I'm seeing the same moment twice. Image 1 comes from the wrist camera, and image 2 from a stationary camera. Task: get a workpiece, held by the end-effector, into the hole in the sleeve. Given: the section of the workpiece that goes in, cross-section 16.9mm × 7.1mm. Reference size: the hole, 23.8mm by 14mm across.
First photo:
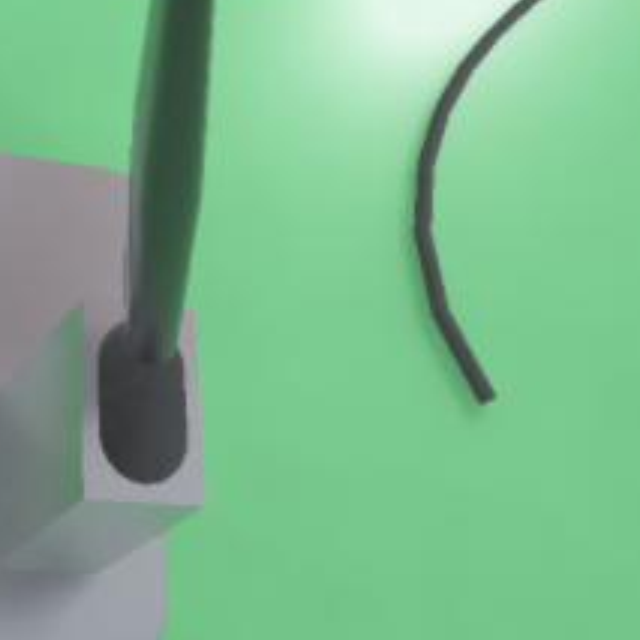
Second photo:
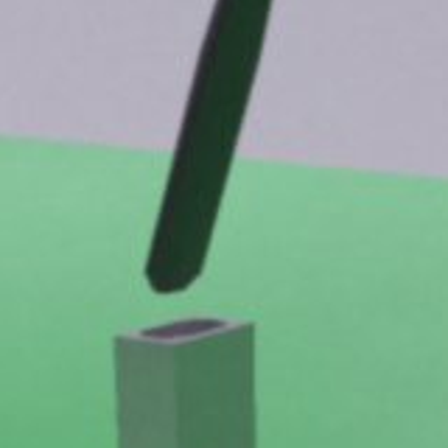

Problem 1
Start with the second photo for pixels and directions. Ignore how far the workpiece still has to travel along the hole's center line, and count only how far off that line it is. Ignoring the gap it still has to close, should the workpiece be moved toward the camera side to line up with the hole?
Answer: No
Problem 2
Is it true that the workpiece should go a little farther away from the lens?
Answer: Yes
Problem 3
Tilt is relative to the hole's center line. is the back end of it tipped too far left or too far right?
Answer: right
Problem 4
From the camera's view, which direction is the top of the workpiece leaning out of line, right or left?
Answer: Right
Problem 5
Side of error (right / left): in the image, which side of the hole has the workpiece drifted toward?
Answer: Left
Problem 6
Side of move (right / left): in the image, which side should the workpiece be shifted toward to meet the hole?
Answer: Right
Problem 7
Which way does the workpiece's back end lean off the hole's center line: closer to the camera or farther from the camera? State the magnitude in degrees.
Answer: Closer, 13 degrees
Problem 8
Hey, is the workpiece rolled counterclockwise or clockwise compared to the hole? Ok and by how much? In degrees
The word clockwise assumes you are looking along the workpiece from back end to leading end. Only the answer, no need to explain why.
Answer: Counterclockwise, 1 degree
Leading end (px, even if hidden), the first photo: [149, 314]
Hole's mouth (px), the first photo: [142, 398]
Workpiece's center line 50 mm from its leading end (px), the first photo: [166, 160]
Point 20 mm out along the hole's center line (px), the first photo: [197, 352]
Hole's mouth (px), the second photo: [184, 328]
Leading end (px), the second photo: [168, 288]
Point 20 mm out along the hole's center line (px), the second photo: [181, 241]
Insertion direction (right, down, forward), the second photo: [0.05, 0.94, 0.35]
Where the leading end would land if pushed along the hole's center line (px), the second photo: [170, 336]
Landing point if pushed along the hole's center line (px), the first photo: [122, 340]
